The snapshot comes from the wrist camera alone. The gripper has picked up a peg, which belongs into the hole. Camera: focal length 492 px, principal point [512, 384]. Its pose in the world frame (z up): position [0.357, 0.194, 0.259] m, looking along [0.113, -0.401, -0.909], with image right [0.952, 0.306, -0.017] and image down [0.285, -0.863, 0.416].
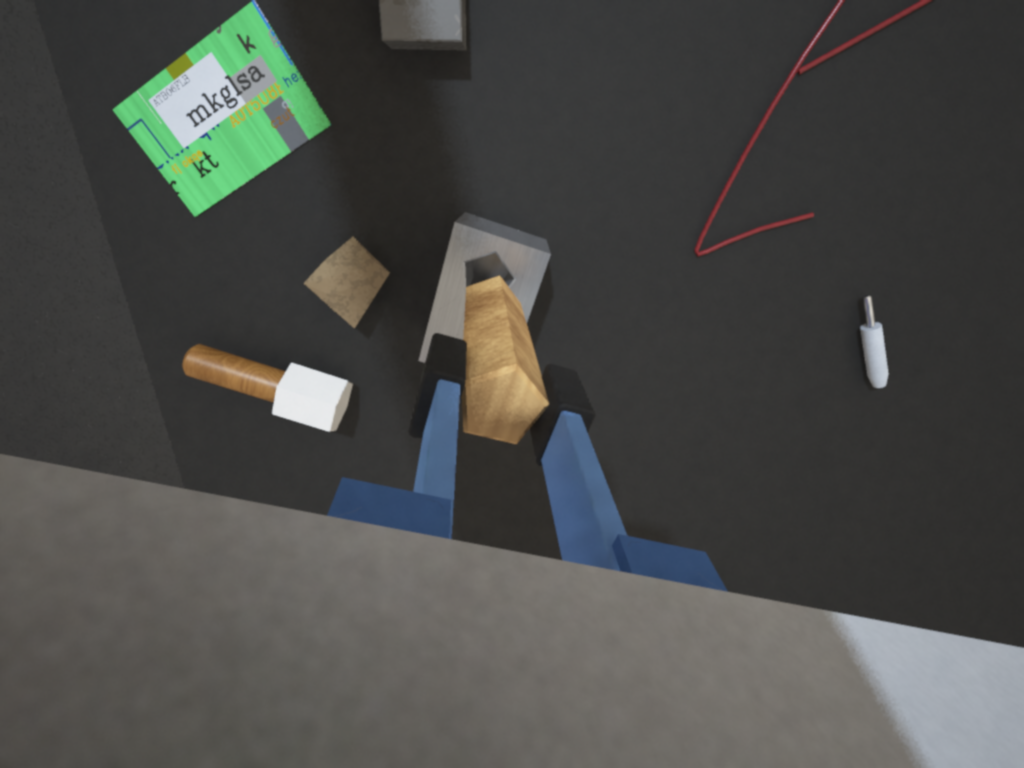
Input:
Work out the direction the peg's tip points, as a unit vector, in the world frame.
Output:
[-0.09, 0.00, -1.00]
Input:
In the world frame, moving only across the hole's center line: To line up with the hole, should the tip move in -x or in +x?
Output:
-x
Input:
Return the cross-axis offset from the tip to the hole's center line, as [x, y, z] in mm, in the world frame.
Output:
[-4.0, 2.2, 0.0]
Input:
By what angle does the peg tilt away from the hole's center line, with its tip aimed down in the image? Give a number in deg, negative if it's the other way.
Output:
-2
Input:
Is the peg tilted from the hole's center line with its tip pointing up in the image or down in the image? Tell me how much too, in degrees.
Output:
Up, 2 degrees
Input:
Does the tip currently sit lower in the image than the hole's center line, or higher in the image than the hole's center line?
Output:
Lower
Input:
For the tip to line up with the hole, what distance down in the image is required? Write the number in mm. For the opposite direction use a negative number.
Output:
-3
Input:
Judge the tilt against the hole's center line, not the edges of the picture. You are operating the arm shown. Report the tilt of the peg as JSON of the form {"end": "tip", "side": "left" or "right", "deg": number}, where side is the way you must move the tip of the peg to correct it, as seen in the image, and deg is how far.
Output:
{"end": "tip", "side": "right", "deg": 5}
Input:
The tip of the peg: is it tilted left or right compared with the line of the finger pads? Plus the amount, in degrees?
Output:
0 degrees
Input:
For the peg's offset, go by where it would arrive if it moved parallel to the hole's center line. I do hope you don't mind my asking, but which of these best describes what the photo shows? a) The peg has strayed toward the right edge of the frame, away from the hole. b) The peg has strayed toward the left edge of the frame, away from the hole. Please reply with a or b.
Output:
a
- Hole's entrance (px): [487, 279]
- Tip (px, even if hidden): [491, 303]
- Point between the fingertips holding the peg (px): [498, 380]
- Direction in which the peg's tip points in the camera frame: [-0.07, -0.44, 0.89]
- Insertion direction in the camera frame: [0.02, -0.42, 0.91]
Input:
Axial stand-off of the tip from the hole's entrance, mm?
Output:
Can't tell exactly from nearly end-on: probably 21 to 44 mm. A look from the side would help.
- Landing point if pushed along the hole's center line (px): [494, 286]
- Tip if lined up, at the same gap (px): [482, 294]
